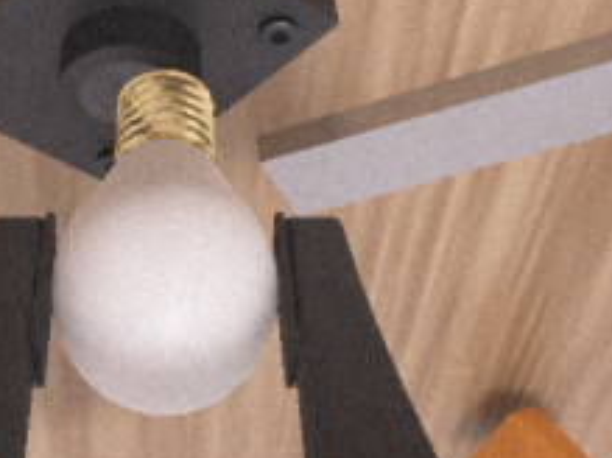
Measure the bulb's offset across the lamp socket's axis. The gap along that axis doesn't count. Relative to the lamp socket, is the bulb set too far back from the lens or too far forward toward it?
Too far forward toward the lens, 1.8 mm.
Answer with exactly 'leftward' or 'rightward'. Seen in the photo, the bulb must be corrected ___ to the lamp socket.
leftward
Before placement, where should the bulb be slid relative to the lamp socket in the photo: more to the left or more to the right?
It should be slid more to the left.
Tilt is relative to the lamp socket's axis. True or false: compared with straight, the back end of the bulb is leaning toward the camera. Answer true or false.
true
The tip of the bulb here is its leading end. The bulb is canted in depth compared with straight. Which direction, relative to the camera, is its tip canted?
Away from the camera
